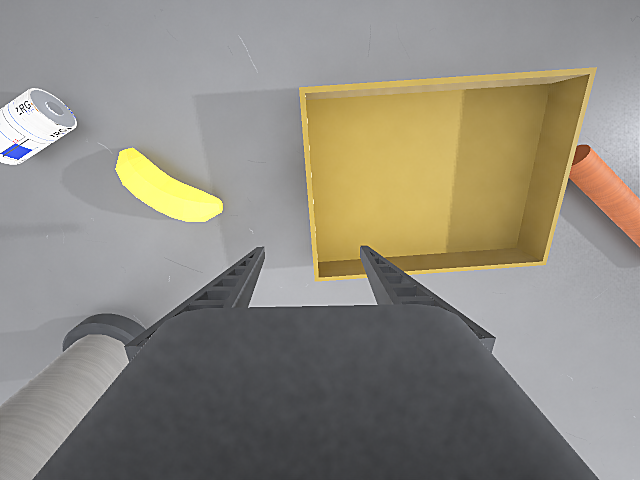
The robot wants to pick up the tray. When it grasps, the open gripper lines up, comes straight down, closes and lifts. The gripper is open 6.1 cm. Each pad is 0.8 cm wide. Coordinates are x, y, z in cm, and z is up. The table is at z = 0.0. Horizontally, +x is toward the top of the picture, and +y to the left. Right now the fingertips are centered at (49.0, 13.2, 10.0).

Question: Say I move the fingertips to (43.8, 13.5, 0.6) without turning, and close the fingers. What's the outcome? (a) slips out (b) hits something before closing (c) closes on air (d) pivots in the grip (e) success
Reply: b
